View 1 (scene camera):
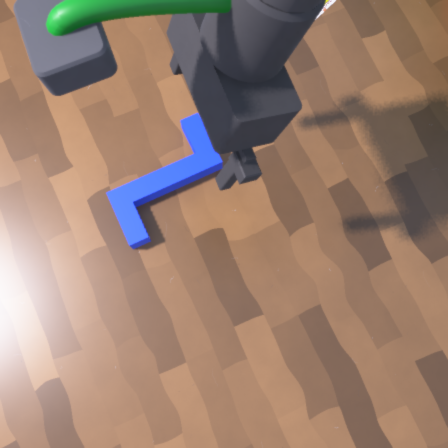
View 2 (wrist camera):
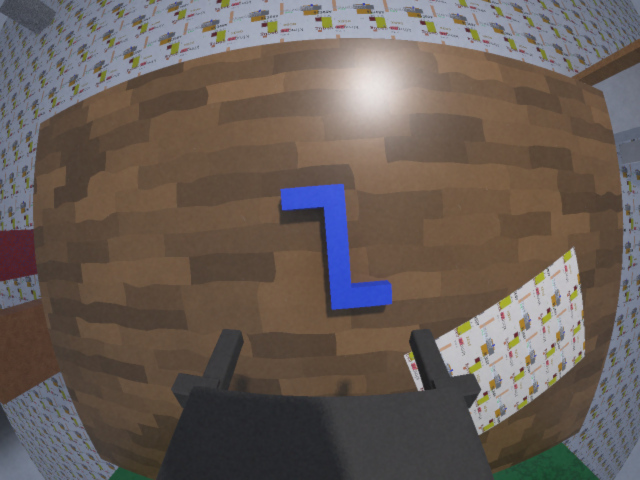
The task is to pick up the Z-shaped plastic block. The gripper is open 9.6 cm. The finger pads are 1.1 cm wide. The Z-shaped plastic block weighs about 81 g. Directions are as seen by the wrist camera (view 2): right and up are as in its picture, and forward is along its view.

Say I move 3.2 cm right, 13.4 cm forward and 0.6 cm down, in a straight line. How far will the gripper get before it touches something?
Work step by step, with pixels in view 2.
Path of the gripper's tip: [326, 339] to [354, 299]
Height above the table: 14.5 cm to 1.1 cm
Nothing is in the way.
Answer: All the way
